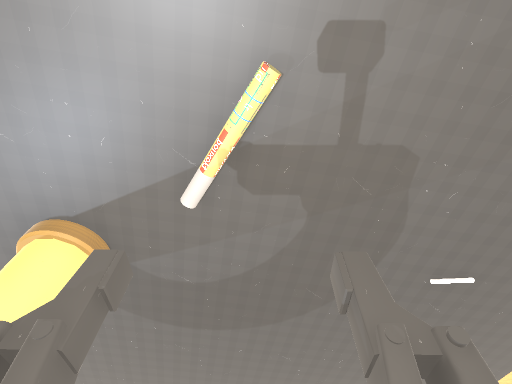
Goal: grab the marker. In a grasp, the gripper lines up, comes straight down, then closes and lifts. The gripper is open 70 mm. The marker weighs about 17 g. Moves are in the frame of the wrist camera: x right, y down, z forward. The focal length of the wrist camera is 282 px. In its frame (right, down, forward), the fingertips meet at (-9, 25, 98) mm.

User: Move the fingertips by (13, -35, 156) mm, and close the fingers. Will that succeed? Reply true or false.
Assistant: false

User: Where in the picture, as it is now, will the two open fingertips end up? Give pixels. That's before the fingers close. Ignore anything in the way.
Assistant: (222, 180) and (300, 180)

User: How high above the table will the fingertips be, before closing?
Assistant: 7 mm
